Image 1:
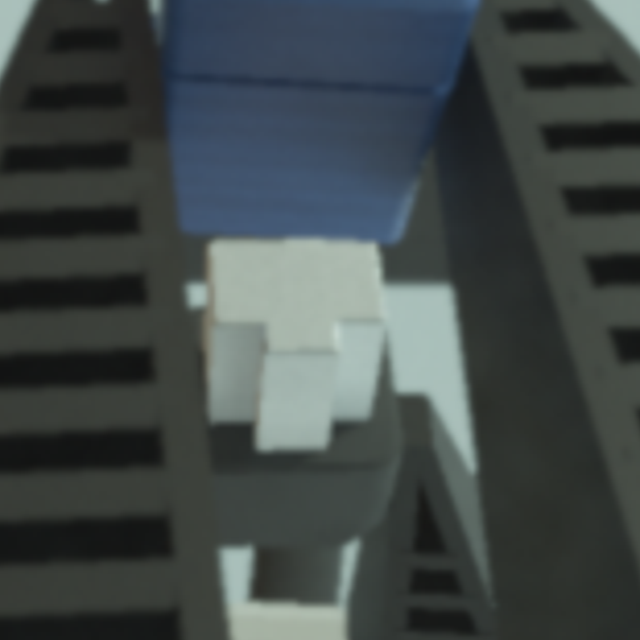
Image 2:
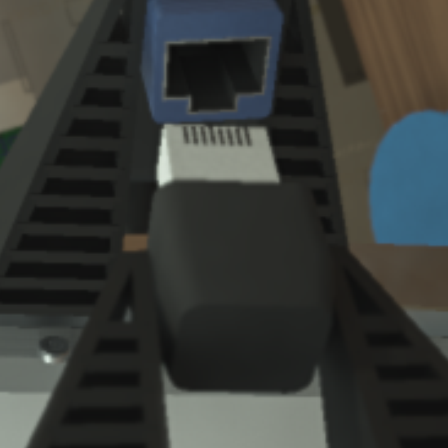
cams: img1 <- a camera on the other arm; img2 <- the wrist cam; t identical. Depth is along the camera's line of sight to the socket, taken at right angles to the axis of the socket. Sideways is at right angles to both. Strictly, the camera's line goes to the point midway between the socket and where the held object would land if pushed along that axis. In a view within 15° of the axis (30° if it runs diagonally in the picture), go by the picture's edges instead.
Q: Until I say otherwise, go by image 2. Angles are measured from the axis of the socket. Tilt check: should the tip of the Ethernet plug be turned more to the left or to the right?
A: left
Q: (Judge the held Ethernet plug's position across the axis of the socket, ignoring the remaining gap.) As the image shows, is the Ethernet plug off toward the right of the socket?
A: No
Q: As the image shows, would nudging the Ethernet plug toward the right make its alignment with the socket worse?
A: No
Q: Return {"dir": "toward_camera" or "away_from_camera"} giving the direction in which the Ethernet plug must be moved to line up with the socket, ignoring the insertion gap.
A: {"dir": "toward_camera"}
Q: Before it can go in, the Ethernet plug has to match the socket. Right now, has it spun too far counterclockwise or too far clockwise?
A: clockwise
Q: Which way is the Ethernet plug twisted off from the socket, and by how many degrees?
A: Clockwise, 4°
